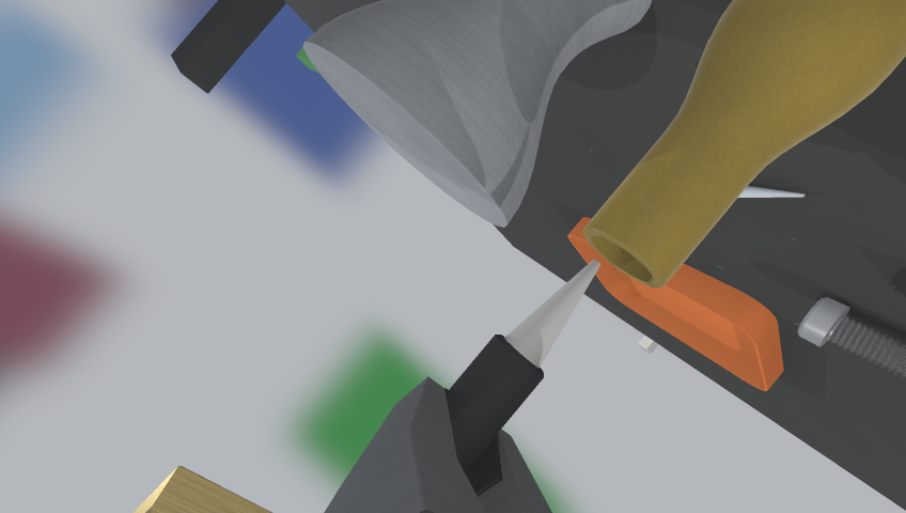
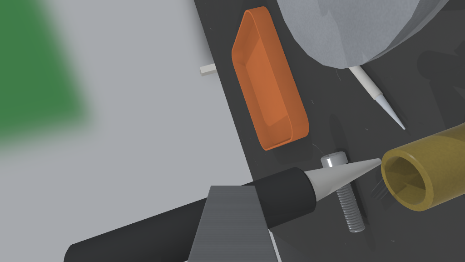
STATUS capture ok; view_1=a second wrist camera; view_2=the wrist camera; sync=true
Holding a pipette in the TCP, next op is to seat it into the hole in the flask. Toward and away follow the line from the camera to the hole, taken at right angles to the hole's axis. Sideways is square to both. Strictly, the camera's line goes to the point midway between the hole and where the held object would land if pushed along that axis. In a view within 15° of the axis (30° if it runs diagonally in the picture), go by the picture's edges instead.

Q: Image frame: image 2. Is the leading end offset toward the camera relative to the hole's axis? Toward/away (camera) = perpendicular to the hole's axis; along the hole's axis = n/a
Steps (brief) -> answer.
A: Image 2: leading end at (379,161), hole at (403,180)
Image 1: leading end at (597,262), hole at (620,258)
Let g be the gap along the axis, d the offset away from image 2's camera, and s the offset downward in image 2
s ≈ -9.0 mm
In image 2 it looks 3.9 mm out along the axis: 0.81 g + 0.59 d + 0.03 s = 3.9
In image 1 it looks -3.9 mm across the axis (right is positive): 0.67 d + 0.75 s = -3.9
Solving: g = 2.0 mm, d = 4.3 mm
=> No
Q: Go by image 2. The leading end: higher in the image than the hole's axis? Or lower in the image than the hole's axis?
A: Higher
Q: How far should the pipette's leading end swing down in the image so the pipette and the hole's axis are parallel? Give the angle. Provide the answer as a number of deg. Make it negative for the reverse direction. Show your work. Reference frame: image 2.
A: Leading end at (379,161)
50 mm back along its center line: (253,207)
If it were straight, that would be at (253,207)
The difference has a component of 0.0 px up in the image
At about 3.08 px/mm, that's 0.0 / 3.08 = 0.0 mm
Its rear end leans asin(0.0 / 50) = 0° that way
=> 0
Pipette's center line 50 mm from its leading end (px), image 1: (473,410)
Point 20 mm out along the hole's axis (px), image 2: (354,199)
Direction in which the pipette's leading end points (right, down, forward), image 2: [0.94, -0.29, 0.19]
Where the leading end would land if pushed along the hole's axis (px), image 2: (384,159)
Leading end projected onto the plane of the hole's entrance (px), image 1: (602,255)
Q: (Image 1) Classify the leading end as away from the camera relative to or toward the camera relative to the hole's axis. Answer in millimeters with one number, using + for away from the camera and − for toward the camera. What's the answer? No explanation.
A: 9.2
